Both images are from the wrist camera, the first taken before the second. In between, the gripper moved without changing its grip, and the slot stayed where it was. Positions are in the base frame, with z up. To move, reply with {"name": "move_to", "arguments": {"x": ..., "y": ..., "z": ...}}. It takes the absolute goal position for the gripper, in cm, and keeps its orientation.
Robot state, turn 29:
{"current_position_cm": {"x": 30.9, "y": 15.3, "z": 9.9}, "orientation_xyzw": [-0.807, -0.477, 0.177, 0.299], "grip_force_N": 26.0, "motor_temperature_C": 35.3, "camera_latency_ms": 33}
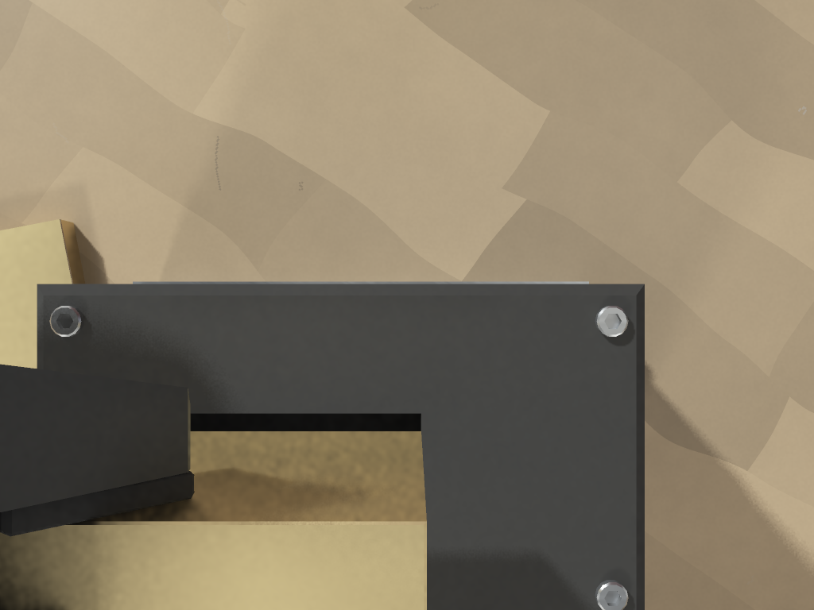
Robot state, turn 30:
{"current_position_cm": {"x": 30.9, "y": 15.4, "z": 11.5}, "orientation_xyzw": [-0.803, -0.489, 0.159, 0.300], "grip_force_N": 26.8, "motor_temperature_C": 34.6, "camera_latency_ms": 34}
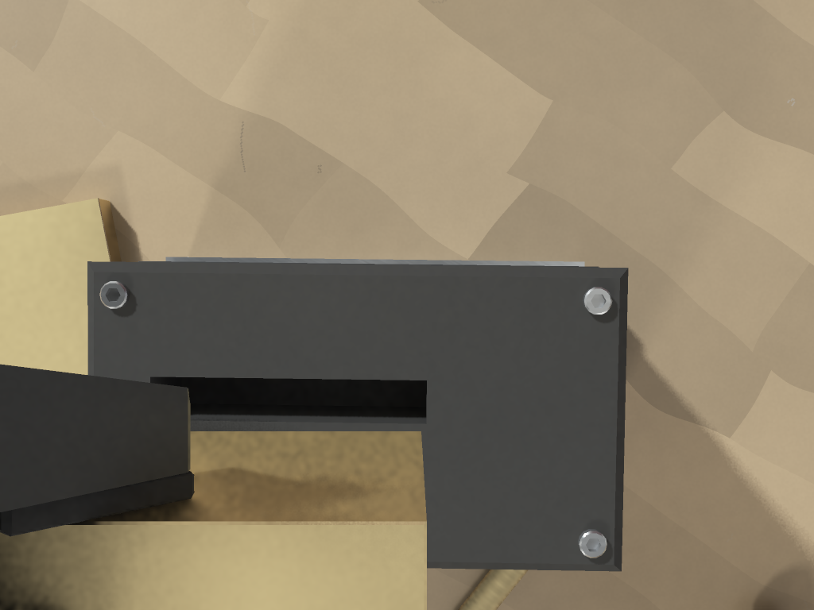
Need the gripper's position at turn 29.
{"x": 30.9, "y": 15.3, "z": 9.9}
